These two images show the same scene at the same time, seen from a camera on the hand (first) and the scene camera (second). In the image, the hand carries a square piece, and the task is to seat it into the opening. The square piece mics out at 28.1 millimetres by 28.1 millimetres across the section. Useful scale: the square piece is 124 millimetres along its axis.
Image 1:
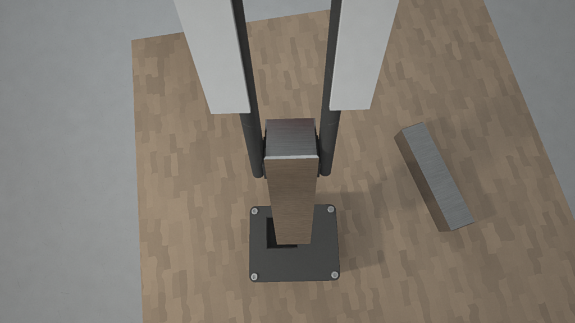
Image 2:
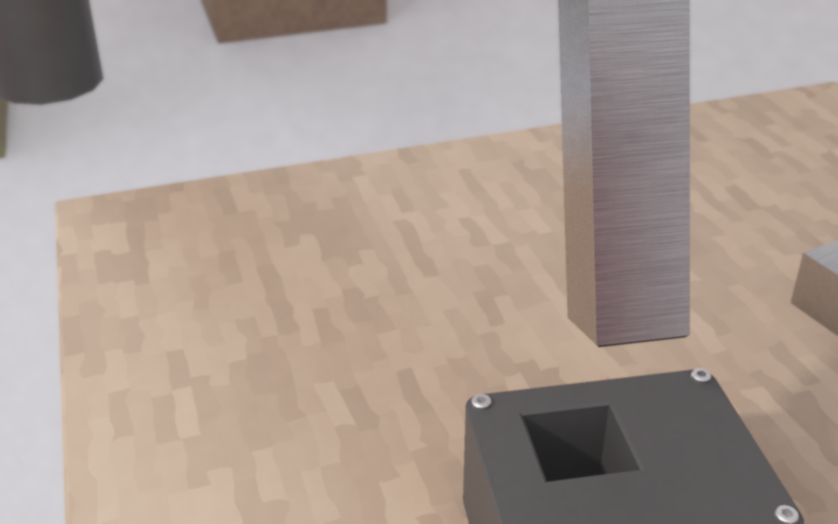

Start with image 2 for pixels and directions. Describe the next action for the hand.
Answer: Tilt the square piece's tail end 8 deg to the right and 19 deg toward the viewer, pivoting on its leading end. Shift the square piece 9.8 mm to the left and 5.6 mm toward the viewer. Then slide it straight in.

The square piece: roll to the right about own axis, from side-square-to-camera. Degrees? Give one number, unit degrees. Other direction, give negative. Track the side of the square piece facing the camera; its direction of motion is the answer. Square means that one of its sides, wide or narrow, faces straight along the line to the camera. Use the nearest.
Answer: 20
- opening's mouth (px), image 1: (282, 232)
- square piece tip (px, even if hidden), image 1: (293, 228)
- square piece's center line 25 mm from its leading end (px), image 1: (292, 216)
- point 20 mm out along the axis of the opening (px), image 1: (281, 231)
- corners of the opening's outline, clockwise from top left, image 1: (267, 217), (296, 216), (297, 247), (267, 248)
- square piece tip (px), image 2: (626, 329)
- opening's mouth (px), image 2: (579, 439)
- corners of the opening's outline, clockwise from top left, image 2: (522, 413), (609, 402), (640, 467), (547, 479)
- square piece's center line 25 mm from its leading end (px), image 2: (625, 249)
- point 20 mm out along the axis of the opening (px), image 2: (585, 392)
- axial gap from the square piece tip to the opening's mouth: 42.7 mm
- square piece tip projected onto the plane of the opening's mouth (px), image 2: (611, 432)
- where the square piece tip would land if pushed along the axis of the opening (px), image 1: (293, 230)

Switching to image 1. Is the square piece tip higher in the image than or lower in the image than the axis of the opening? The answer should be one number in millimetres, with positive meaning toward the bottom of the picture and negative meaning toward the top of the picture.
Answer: -1.5
